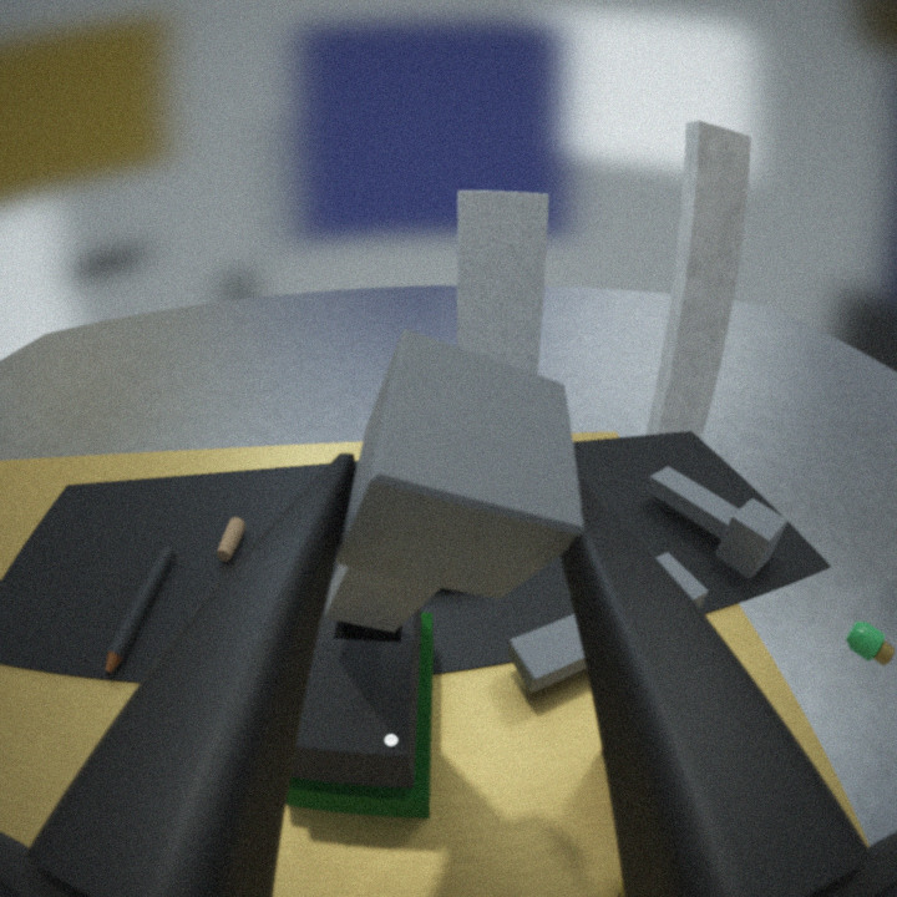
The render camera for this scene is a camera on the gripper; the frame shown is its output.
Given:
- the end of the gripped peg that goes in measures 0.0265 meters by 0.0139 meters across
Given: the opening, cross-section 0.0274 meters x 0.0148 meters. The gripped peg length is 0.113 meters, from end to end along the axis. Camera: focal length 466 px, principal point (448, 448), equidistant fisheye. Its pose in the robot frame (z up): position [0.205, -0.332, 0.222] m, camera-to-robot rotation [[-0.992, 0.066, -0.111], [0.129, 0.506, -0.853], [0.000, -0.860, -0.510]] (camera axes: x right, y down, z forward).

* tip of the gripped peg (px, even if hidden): (361, 608)
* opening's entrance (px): (368, 626)
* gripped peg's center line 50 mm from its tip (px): (396, 558)
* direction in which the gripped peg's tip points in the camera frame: [-0.35, 0.58, 0.74]
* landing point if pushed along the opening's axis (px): (367, 635)
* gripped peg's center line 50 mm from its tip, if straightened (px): (343, 504)
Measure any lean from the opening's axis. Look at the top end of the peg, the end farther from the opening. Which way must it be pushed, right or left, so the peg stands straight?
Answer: Left
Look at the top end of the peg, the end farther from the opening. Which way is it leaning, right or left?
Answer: Right
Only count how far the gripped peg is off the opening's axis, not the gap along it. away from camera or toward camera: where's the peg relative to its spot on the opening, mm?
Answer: toward camera, 4.5 mm
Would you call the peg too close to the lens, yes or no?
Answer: Yes
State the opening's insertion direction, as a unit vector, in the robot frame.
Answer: [0.00, 0.00, -1.00]
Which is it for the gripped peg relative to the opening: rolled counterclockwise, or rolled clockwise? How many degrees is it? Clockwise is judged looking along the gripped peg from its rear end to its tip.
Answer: 0 degrees
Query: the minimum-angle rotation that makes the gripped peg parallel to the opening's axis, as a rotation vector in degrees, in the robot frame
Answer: [23, 18, 0]
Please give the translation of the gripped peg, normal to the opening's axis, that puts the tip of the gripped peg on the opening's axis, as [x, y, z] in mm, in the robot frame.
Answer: [-0.7, -4.7, 0.0]
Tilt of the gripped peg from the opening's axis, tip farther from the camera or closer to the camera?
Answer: farther
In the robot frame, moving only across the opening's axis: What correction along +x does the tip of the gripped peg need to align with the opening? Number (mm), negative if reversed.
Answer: -0.7
